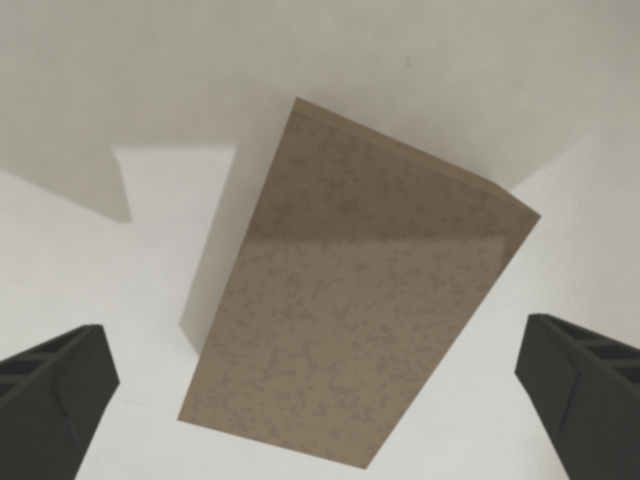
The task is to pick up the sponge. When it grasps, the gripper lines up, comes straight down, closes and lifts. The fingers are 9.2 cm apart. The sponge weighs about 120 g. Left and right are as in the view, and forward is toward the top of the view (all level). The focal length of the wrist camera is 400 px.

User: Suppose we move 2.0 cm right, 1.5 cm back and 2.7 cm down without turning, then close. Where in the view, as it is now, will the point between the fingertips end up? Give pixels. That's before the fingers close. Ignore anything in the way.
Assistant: (381, 328)

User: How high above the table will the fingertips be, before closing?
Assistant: 1.3 cm

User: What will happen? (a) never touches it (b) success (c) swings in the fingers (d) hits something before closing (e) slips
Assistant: d
